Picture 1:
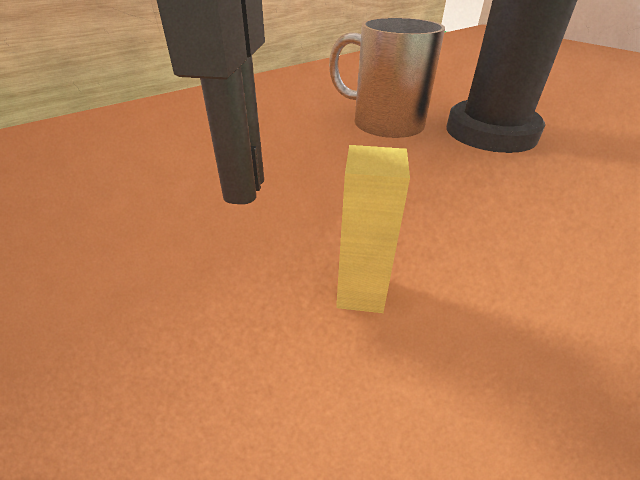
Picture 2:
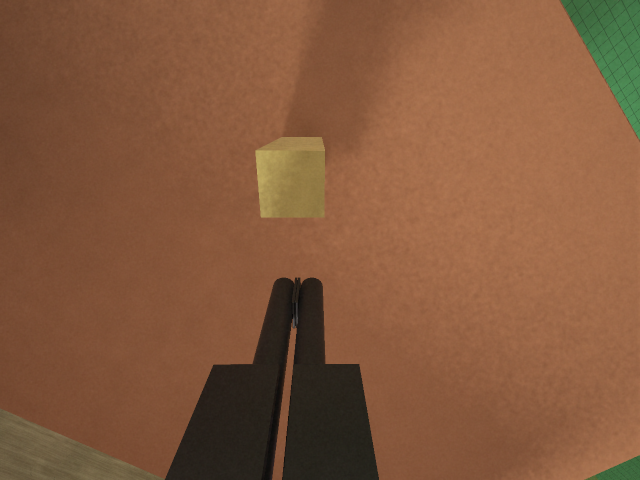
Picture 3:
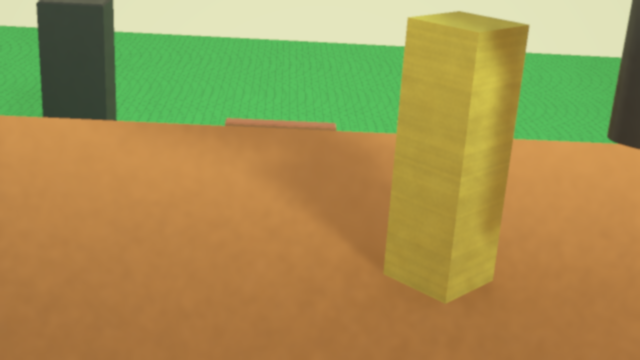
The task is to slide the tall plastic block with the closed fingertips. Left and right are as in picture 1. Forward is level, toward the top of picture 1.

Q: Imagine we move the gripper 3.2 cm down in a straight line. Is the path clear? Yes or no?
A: Yes
